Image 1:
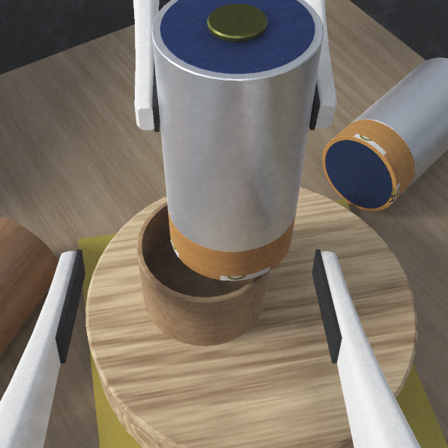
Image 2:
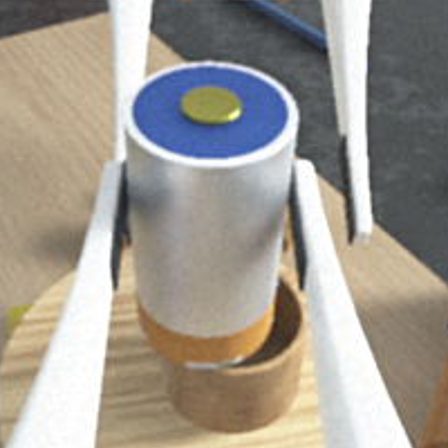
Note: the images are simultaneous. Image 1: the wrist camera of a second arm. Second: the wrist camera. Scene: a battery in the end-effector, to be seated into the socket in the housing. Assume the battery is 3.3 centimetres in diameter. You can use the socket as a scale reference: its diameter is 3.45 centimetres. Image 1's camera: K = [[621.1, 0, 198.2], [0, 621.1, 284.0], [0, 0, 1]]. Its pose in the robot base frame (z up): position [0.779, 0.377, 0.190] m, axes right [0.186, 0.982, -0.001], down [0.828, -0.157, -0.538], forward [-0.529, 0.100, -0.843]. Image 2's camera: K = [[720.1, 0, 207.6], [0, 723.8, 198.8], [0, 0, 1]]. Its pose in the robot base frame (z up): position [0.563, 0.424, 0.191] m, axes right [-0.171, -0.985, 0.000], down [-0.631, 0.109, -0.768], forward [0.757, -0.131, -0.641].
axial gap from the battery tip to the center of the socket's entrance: 2.1 mm
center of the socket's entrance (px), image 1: (204, 243)
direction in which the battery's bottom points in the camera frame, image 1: [0.02, 0.58, 0.81]

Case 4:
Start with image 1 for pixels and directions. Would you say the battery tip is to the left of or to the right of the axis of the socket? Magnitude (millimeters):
6.9 mm right

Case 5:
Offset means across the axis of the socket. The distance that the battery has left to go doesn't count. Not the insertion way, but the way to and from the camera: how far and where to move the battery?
2.4 mm closer to the camera

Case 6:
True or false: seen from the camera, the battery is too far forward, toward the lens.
False
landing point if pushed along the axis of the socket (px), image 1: (230, 237)
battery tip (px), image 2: (204, 312)
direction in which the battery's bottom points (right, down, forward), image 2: [-0.02, 0.73, 0.68]

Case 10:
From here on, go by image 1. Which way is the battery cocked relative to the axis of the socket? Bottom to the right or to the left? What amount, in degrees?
1 degree right
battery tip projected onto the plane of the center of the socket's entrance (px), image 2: (204, 317)
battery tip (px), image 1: (230, 232)

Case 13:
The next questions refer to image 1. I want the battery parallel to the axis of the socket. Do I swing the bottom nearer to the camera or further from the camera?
further

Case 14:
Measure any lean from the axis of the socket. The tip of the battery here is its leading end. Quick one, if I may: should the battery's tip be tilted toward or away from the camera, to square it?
Away
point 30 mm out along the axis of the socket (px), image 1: (205, 166)
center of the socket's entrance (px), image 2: (232, 311)

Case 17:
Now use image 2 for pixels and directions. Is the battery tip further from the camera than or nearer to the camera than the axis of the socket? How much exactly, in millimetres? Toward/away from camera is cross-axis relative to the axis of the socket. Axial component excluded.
2.1 mm nearer
